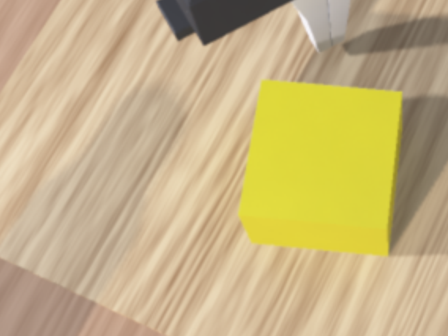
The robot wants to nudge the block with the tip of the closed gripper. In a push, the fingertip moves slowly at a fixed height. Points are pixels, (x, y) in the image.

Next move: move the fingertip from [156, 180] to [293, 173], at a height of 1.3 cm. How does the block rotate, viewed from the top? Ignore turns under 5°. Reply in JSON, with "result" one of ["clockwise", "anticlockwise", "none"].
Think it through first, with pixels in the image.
In the image, it goes mostly right.
The center of mass is at [325, 168]. Projected to the push's height, it's at [326, 173].
The push's line passes through the center of mass.
Pushing right, through the center of mass, slides it with almost no turn.
Answer: {"result": "none"}
